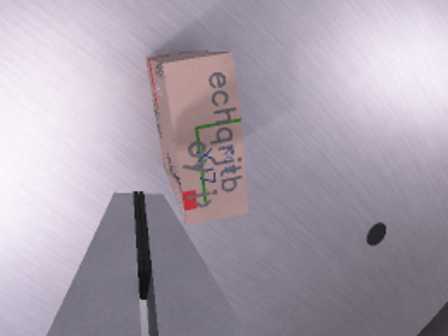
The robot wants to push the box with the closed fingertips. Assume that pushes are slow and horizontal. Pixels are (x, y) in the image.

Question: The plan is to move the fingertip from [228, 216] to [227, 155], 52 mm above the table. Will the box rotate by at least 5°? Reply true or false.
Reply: true
